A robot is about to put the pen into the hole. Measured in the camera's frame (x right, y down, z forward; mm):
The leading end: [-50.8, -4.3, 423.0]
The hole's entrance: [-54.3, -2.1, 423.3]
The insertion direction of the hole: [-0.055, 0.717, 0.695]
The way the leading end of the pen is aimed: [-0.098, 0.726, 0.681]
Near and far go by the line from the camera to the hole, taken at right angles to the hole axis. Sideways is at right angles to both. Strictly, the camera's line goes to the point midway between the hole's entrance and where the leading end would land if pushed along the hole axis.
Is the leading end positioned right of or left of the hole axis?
right
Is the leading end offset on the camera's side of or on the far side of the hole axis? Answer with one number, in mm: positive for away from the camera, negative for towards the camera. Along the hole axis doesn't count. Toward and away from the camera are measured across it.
1
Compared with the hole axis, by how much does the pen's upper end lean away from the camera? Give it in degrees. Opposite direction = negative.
1
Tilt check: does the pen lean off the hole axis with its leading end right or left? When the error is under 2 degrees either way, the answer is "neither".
left
